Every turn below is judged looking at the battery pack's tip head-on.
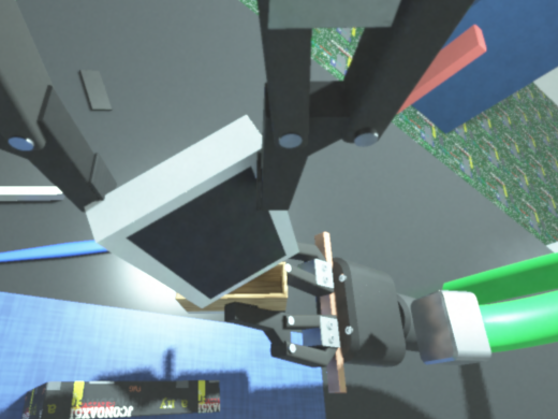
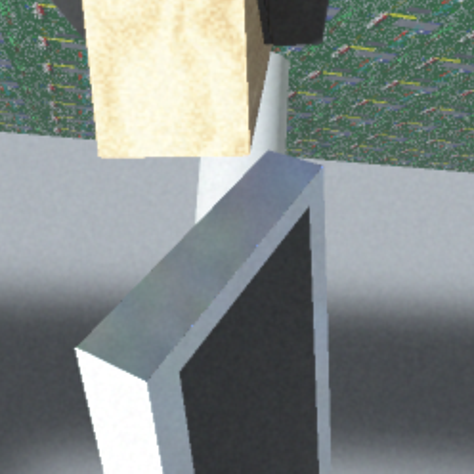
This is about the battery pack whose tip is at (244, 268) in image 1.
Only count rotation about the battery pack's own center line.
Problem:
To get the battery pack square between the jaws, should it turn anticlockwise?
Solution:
Yes
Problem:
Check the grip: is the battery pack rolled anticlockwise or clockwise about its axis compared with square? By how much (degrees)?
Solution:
Clockwise, 27°
